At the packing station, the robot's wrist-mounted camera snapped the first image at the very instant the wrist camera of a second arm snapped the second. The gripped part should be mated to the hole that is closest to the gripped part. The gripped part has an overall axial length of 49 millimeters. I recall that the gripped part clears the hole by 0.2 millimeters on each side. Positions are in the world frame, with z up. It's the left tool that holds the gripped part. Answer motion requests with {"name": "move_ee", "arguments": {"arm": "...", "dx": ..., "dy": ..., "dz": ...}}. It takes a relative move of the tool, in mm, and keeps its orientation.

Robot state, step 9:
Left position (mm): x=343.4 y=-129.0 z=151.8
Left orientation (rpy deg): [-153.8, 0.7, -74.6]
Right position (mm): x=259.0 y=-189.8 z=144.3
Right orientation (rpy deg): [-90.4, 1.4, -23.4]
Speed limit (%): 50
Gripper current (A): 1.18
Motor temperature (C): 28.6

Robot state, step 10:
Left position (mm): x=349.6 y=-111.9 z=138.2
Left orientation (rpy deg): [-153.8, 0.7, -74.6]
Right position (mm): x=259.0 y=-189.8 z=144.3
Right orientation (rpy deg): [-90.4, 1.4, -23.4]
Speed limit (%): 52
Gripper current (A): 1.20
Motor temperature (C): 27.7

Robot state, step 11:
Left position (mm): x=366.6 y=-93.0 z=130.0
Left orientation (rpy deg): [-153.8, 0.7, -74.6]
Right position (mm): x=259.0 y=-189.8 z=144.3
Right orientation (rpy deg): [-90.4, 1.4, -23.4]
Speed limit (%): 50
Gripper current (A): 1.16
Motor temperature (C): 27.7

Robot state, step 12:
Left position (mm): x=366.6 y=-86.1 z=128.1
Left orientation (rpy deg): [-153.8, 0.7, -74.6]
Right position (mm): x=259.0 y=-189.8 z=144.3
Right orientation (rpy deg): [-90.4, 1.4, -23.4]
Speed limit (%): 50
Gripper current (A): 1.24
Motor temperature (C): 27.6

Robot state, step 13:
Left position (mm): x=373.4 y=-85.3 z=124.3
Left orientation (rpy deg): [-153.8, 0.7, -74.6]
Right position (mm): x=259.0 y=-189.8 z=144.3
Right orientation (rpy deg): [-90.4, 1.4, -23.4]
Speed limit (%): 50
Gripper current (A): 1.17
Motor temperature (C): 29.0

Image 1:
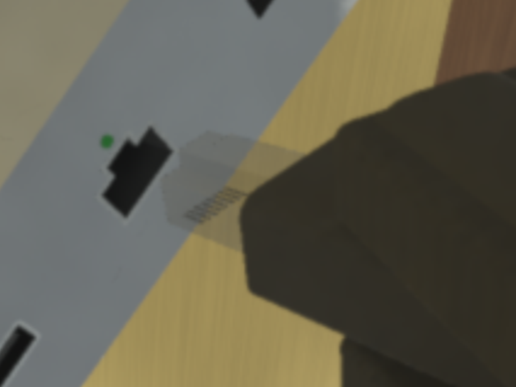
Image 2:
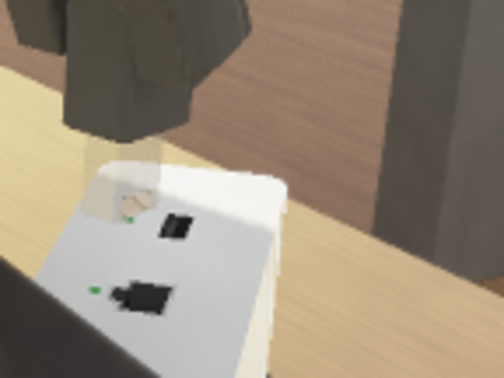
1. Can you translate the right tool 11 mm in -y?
{"name": "move_ee", "arguments": {"arm": "right", "dx": 0.0, "dy": -11.0, "dz": 0.0}}
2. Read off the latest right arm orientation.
[-90.4, 1.4, -23.4]
